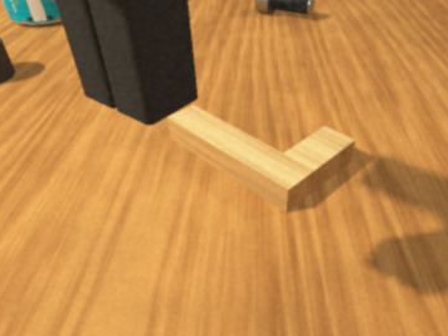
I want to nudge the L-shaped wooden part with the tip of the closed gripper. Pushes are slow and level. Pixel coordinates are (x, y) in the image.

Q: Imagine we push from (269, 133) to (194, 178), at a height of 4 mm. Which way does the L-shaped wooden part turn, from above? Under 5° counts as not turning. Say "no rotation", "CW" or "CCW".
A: CCW
